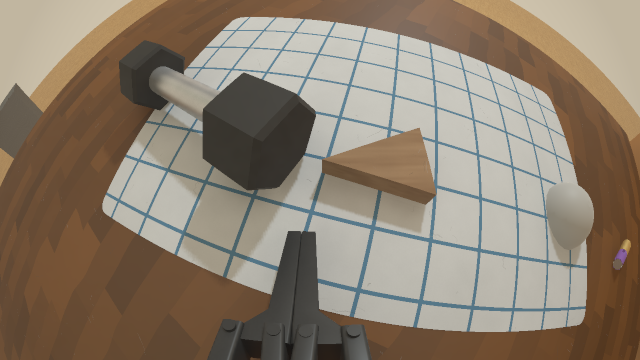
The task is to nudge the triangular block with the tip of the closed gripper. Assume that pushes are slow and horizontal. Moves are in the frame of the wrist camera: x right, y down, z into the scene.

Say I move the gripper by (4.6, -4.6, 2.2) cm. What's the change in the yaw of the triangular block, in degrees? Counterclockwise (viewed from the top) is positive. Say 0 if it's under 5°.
-23
